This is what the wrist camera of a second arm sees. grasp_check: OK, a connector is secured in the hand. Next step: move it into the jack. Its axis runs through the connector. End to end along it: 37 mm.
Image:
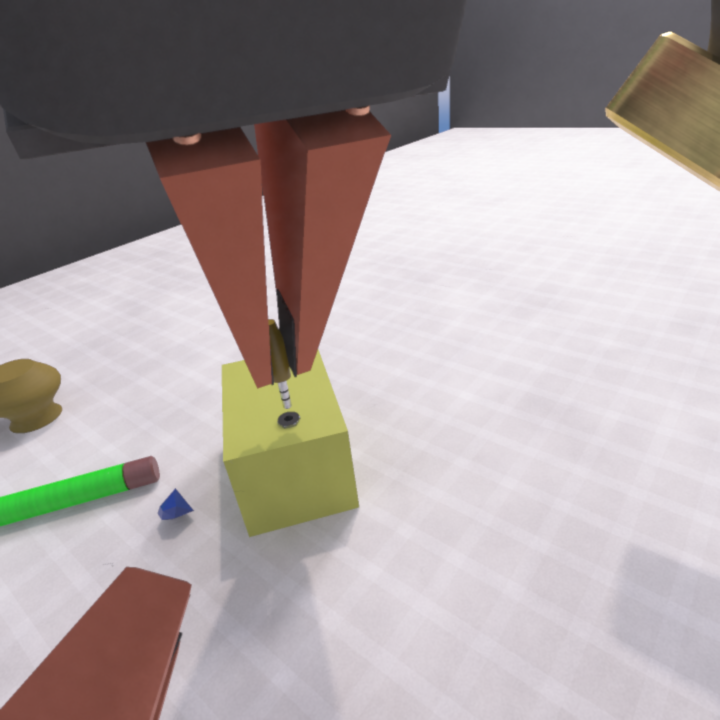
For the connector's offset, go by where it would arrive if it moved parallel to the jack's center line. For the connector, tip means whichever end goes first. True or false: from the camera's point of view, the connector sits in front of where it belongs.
True
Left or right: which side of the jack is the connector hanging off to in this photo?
right
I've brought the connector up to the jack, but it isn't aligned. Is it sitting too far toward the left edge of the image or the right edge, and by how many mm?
The right edge, 0.7 mm
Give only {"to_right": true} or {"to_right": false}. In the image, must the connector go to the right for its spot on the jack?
{"to_right": false}
